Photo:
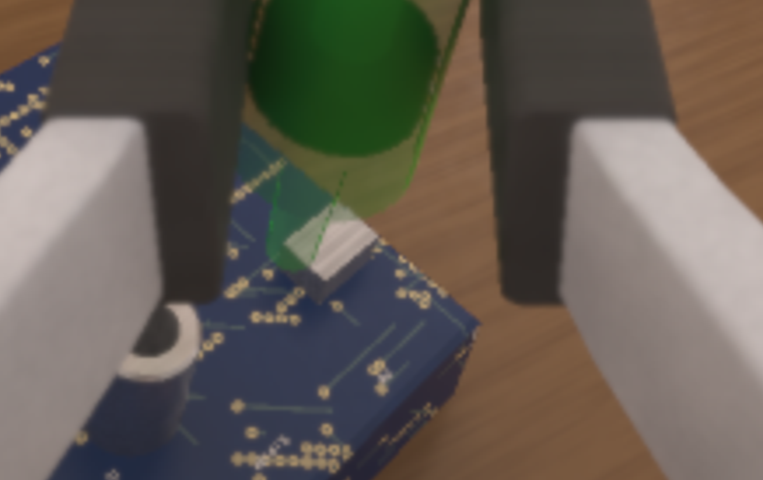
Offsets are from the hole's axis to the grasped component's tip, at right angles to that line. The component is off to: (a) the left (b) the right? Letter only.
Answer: b
